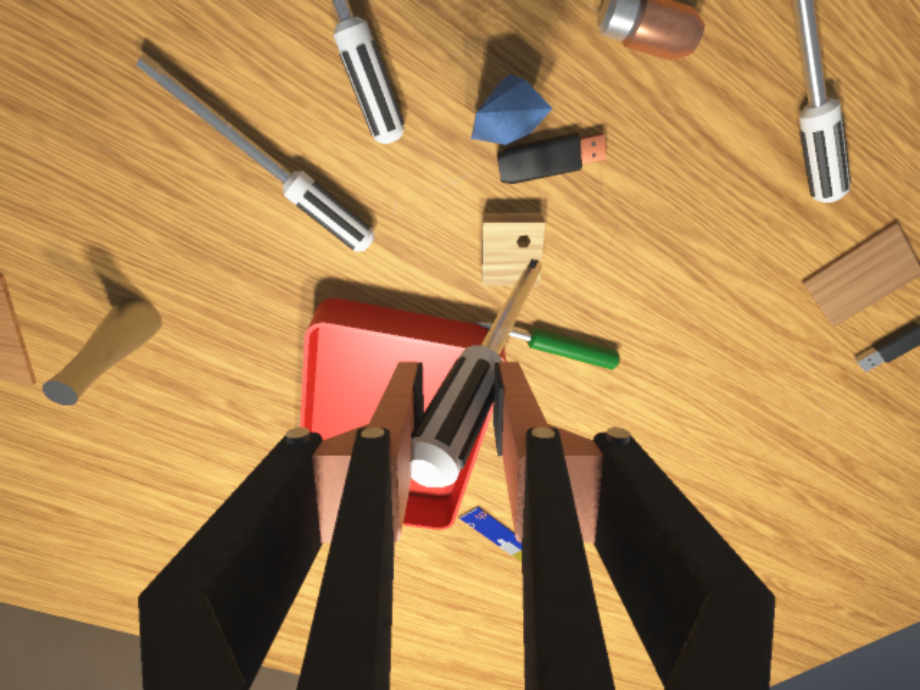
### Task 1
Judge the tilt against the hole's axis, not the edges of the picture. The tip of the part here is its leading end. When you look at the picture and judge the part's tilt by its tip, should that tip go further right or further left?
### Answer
The tip should go further left.
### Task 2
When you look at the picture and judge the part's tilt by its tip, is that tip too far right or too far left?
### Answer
The tip is too far right.
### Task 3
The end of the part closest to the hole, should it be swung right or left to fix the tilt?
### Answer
It should be swung left.
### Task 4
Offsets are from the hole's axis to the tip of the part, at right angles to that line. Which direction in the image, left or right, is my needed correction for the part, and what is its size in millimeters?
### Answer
Left, 2.2 mm
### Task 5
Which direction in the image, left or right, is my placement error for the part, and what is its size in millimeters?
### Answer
Right, 2.2 mm
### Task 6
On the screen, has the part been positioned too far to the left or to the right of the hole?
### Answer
It has been positioned too far to the right.
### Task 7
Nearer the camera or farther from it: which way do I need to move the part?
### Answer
Farther from it.
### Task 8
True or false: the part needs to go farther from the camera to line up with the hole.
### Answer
True
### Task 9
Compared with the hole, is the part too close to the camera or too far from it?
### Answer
Too close
